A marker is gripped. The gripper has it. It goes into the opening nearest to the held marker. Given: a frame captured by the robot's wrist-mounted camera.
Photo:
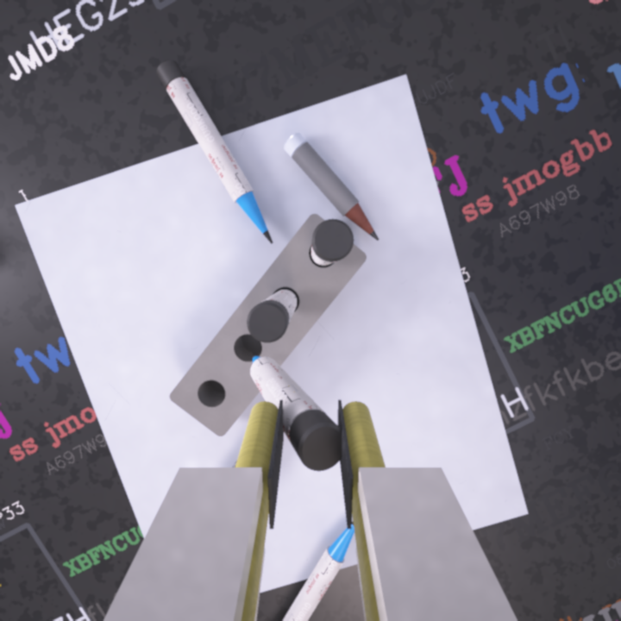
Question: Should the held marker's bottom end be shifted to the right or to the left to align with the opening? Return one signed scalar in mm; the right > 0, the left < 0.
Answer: -4.8
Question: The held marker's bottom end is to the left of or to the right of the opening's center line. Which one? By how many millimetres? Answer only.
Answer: 4.8 mm right
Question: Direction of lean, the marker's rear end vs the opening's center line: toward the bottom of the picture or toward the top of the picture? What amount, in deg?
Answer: 0°
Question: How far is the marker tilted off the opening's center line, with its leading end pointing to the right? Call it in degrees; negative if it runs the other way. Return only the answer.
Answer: -17
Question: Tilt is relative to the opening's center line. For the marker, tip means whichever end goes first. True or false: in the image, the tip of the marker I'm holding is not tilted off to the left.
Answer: False
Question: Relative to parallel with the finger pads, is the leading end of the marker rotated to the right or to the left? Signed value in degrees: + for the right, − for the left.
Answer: -17
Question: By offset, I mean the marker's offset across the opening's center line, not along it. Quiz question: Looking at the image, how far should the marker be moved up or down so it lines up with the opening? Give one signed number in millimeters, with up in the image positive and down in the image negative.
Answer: +4.5 mm
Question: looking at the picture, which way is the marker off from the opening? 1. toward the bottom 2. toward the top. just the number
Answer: 1
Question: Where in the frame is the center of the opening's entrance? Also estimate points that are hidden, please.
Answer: (247, 348)
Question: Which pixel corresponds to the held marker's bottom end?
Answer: (253, 356)
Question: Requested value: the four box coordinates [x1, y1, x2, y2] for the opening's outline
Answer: [233, 334, 262, 361]
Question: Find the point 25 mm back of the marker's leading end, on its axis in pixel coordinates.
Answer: (260, 365)
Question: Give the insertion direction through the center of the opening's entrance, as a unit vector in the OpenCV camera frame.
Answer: [0.00, -0.10, 0.99]
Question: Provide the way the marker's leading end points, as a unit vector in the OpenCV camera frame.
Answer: [-0.30, -0.09, 0.95]
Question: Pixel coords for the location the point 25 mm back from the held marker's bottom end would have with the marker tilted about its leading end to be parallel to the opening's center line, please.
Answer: (247, 366)
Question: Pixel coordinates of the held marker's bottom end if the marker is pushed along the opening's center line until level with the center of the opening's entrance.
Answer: (255, 354)
